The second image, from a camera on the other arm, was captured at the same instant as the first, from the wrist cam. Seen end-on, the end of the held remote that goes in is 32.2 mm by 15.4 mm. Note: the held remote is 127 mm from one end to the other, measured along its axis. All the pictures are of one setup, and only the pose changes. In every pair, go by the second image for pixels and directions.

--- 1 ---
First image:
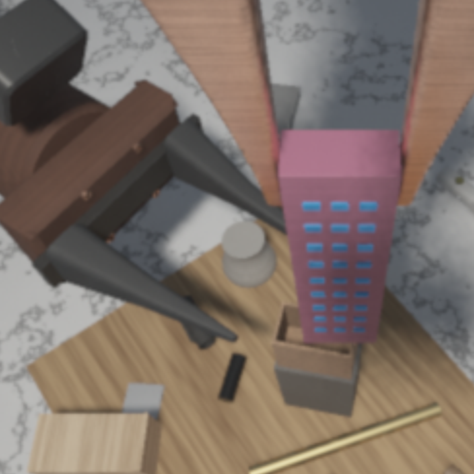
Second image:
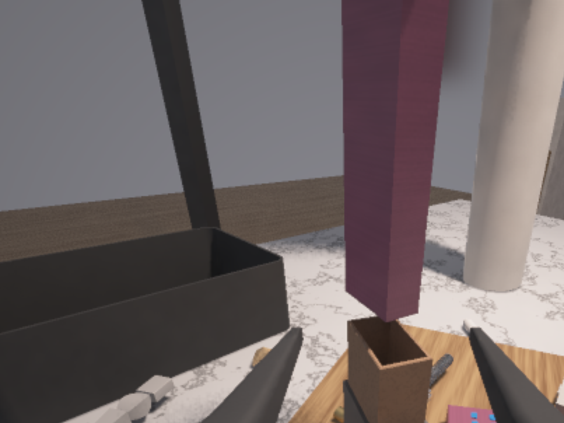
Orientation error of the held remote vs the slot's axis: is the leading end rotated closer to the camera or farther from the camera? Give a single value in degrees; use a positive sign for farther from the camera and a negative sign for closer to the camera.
0

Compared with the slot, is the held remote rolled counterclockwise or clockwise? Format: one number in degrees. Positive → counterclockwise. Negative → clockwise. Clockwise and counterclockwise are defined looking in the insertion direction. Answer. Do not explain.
11

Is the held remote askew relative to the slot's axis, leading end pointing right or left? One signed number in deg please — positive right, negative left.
0

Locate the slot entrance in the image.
x=387, y=337

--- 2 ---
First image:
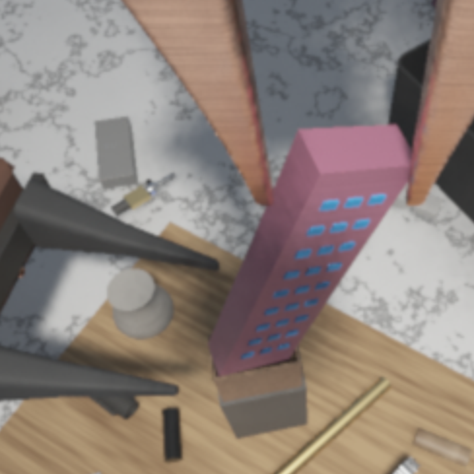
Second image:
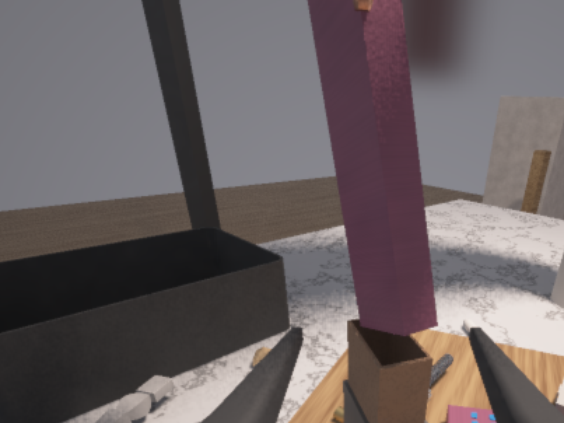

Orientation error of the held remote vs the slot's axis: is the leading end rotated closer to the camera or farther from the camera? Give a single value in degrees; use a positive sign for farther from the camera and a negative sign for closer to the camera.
-17

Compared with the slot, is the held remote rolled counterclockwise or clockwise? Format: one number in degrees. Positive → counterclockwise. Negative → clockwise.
11

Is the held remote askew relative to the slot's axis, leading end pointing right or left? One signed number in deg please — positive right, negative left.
11

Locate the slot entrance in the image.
x=387, y=337

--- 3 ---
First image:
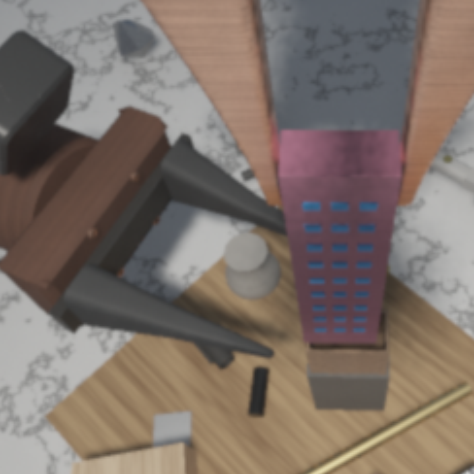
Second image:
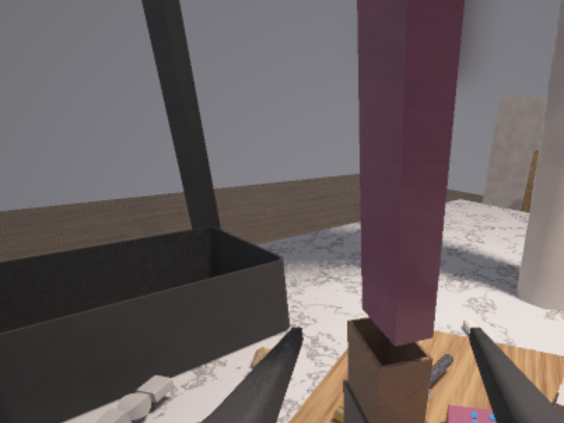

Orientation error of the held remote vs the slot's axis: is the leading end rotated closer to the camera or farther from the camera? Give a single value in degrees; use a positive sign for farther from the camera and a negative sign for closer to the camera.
-1

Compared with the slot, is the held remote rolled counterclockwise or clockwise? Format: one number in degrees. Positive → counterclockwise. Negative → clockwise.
2

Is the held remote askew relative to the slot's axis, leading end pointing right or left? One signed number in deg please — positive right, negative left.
2

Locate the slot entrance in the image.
x=387, y=337

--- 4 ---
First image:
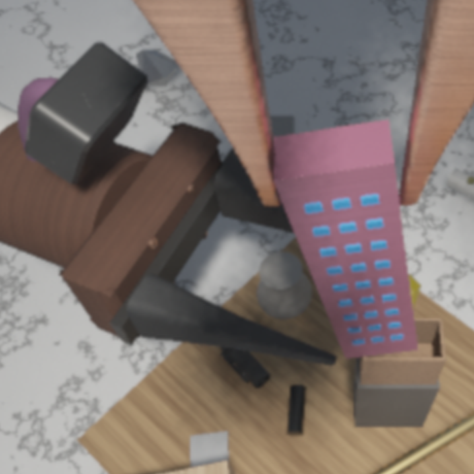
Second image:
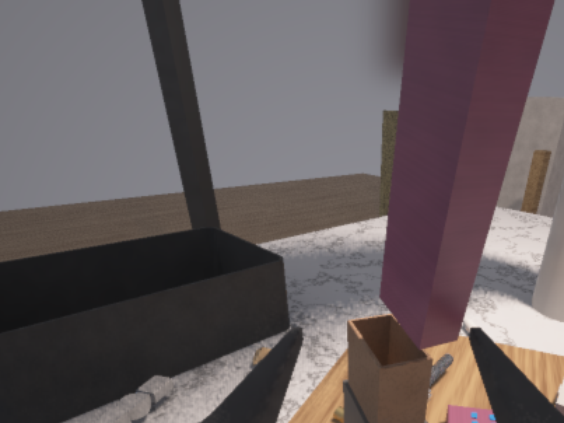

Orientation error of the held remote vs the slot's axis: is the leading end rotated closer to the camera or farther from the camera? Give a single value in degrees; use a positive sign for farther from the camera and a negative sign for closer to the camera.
8

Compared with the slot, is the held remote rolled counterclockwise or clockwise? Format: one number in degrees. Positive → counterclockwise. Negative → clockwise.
3

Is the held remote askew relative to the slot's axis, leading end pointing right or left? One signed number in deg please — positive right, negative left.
-4

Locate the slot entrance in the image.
x=387, y=337

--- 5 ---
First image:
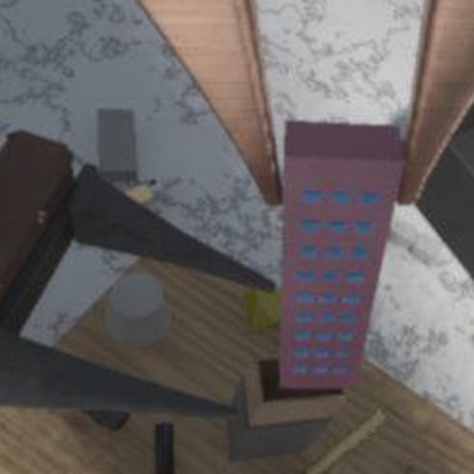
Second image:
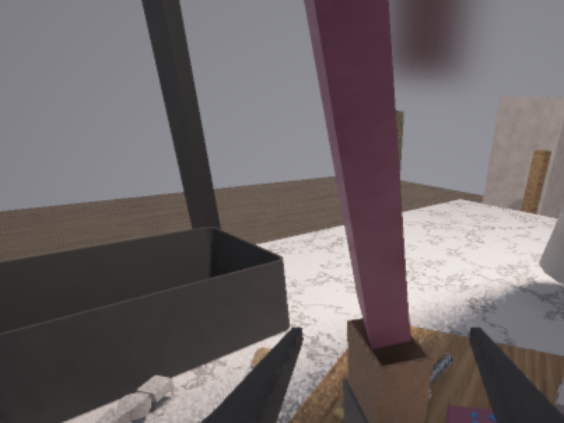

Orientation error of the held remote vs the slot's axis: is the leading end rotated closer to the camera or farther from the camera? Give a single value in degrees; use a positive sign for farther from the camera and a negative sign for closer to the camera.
12

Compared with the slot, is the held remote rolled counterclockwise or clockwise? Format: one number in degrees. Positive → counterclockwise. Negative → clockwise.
-10

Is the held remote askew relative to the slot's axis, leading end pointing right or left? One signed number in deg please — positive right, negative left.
7

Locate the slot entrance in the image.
x=387, y=337
